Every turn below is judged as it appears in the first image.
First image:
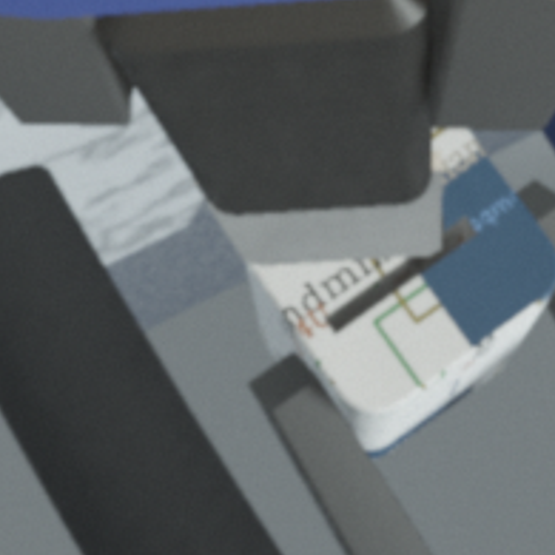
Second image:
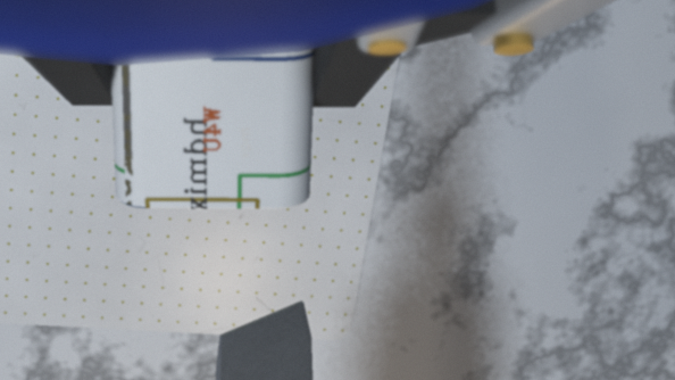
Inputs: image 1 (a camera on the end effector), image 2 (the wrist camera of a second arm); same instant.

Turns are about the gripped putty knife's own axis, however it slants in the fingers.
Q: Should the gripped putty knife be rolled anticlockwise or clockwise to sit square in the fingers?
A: Clockwise
